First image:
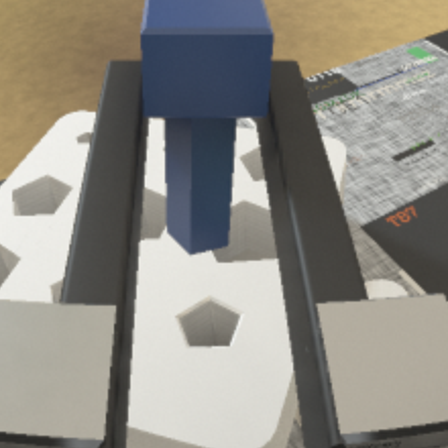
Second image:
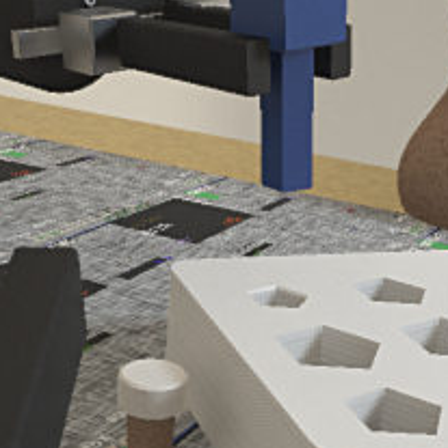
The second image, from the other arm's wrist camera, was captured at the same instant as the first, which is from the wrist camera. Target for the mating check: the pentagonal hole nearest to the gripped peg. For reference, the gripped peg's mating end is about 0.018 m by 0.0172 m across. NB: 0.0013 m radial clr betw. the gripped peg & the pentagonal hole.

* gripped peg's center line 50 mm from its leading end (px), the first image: (203, 82)
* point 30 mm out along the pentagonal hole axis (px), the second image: (286, 218)
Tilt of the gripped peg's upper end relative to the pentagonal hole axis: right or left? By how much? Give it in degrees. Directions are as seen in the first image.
right, 7°
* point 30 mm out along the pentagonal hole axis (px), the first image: (200, 263)
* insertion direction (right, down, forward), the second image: [-0.08, 0.92, 0.37]
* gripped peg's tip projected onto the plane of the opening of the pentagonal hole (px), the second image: (276, 297)
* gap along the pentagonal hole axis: 42.3 mm
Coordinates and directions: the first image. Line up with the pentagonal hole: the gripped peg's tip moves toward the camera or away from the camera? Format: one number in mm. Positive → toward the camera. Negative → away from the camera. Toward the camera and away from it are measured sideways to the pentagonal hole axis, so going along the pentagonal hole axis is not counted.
+0.2
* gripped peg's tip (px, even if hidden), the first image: (200, 233)
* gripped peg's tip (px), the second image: (288, 185)
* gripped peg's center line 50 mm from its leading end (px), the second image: (288, 38)
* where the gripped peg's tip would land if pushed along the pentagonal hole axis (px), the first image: (212, 322)
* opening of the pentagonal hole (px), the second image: (278, 296)
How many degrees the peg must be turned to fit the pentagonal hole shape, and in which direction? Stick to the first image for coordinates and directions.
20° clockwise
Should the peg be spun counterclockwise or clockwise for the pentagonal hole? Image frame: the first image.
Clockwise
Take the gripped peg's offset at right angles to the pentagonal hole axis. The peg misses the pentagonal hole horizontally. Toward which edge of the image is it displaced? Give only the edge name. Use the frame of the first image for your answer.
right
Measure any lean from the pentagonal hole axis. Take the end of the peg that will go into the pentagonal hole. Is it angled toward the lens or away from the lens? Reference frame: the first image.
Away from the lens
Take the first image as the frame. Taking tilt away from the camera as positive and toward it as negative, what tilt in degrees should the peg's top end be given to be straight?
+2°
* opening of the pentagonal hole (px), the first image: (209, 323)
